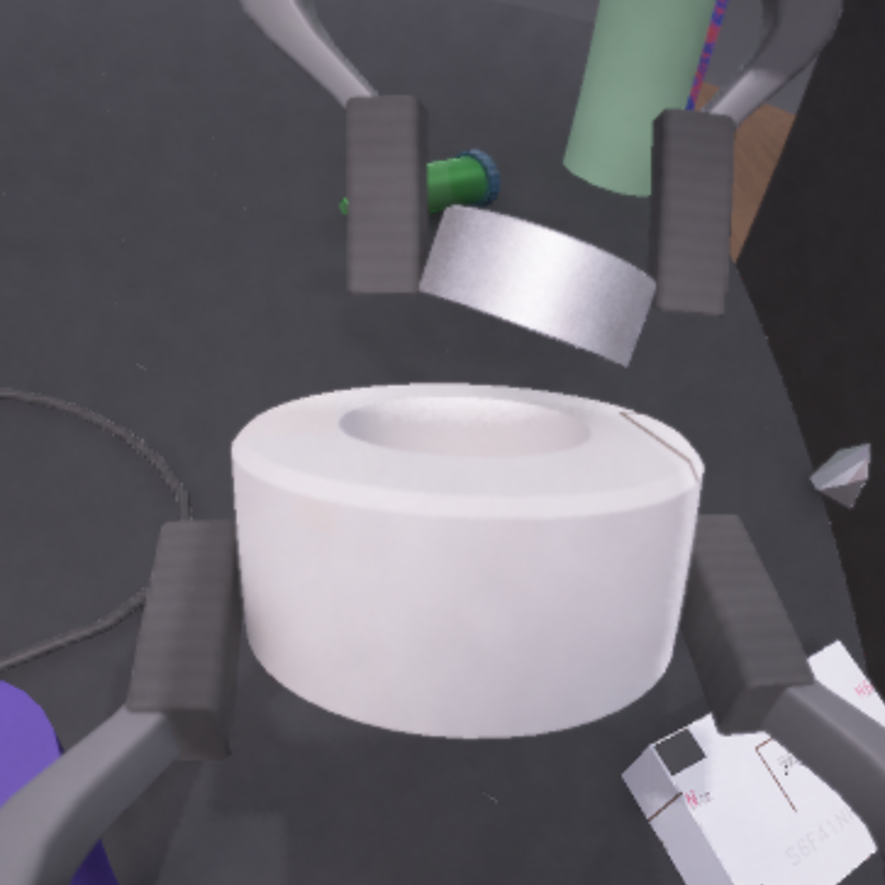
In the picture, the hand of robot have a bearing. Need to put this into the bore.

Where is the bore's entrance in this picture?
(465, 422)
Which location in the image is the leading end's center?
(523, 326)
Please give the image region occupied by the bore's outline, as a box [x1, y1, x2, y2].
[339, 397, 591, 456]
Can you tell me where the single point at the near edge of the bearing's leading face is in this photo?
(531, 327)
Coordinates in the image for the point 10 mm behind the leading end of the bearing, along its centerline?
(547, 258)
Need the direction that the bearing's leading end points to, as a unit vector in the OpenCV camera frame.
[-0.30, 0.87, 0.38]
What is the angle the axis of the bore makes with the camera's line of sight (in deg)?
77
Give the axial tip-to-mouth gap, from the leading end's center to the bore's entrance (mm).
10.2
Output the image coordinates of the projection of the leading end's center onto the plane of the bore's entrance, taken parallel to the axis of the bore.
(519, 399)
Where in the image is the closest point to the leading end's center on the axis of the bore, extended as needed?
(467, 337)
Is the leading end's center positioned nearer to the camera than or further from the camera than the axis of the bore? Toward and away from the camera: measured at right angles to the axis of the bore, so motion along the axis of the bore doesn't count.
further
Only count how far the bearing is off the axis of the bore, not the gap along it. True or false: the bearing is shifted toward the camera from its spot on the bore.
False
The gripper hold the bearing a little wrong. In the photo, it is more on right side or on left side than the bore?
Right side
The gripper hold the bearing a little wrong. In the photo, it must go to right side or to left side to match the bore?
Left side
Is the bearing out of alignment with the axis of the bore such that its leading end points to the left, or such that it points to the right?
left
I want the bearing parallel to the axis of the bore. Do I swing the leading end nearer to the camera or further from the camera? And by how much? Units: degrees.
6° further
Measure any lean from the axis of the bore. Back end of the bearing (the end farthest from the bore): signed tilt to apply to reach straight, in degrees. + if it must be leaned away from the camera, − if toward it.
-6°
